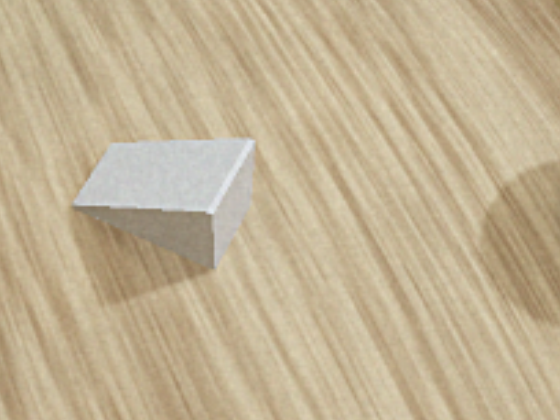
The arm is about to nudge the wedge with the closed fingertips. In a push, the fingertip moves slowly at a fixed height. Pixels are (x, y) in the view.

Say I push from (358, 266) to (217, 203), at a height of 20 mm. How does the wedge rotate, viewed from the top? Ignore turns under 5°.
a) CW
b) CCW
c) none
c
